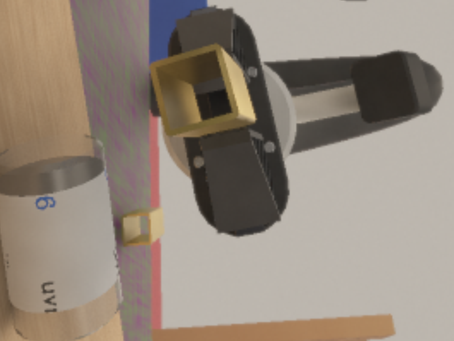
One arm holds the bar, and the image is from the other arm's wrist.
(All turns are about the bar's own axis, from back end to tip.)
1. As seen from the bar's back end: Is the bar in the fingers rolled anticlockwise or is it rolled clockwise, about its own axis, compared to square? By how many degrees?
Clockwise, 3.3 degrees
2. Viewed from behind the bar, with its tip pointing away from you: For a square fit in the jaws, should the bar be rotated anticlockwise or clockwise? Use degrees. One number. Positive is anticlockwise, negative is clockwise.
3.3
